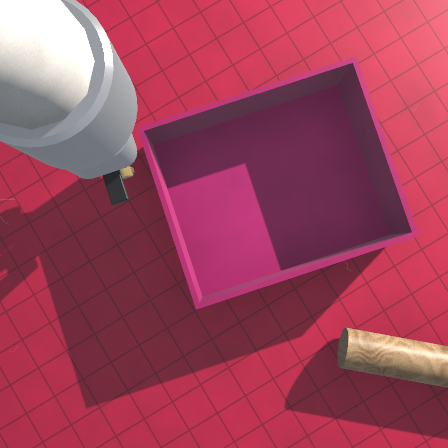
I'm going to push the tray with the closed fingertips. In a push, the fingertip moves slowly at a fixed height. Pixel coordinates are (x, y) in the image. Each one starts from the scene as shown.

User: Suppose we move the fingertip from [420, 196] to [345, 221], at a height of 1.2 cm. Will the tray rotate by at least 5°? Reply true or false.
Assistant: true

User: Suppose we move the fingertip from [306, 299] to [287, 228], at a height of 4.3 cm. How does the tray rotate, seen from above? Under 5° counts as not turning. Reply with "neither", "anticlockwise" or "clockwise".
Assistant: neither

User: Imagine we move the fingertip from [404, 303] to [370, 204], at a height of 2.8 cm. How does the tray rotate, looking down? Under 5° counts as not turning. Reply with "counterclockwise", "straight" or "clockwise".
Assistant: counterclockwise
